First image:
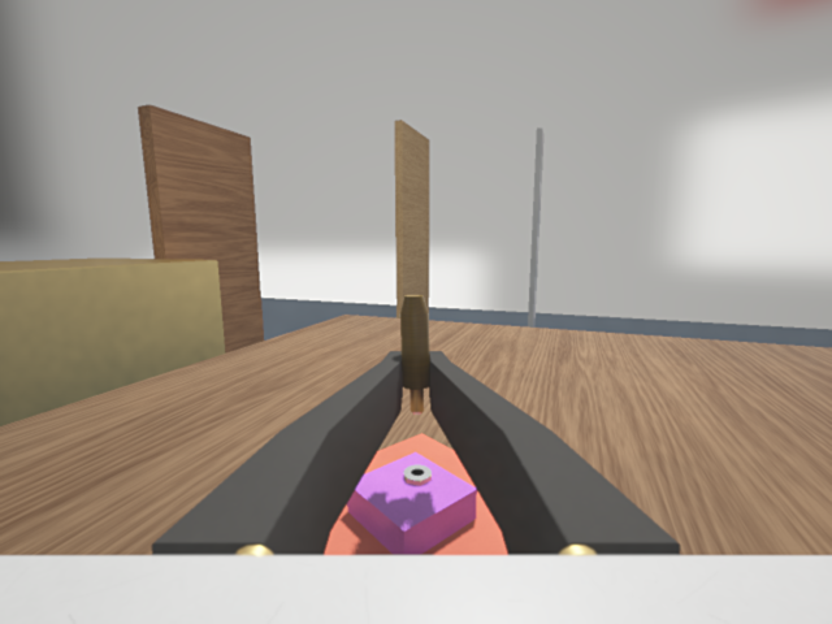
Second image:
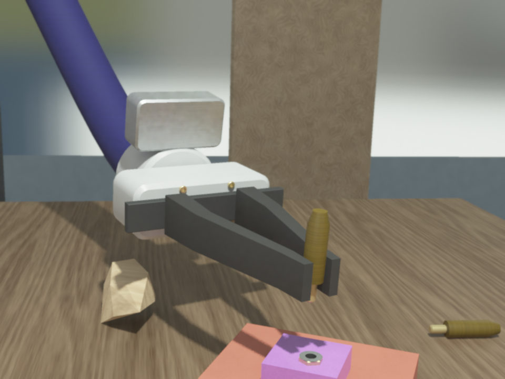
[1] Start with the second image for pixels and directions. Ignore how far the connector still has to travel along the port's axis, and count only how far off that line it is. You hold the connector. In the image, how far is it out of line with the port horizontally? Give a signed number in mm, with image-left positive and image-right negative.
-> +2.0 mm
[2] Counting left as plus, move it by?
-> -2.0 mm
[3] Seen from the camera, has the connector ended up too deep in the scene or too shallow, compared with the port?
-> Too deep
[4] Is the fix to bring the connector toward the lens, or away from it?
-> Toward the lens, 2.8 mm.
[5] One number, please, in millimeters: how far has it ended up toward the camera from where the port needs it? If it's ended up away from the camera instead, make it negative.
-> -2.8 mm
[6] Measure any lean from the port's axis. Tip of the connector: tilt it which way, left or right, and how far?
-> 3.1° to the right
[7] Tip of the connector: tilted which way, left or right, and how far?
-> 3.1° to the left
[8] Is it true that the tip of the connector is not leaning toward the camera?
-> Yes
